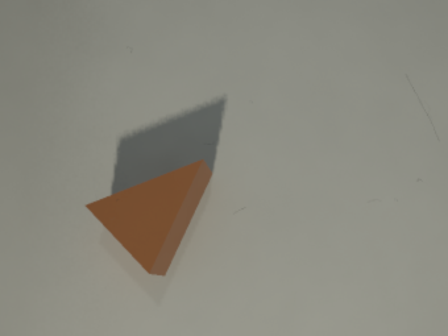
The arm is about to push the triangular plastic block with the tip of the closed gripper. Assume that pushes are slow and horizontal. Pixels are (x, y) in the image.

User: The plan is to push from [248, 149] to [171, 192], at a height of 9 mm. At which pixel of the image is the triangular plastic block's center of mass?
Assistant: [154, 217]

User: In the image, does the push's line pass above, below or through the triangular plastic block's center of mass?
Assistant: Above it

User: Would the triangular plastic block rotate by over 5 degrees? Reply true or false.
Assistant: true
